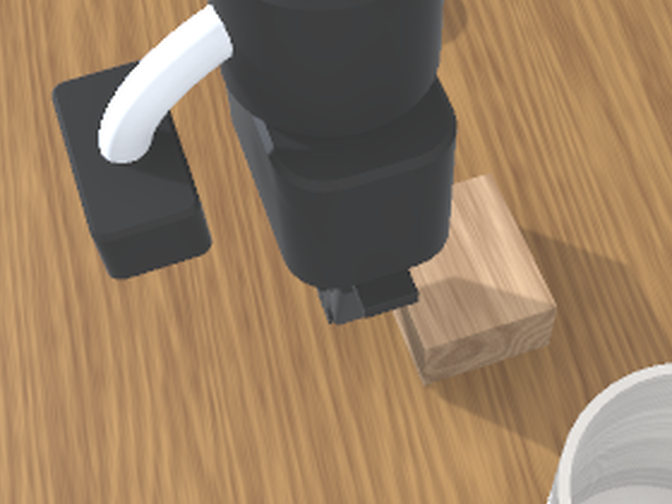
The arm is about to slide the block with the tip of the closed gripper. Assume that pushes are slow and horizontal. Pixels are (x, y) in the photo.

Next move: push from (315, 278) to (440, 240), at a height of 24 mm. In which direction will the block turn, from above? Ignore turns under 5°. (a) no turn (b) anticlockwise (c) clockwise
c
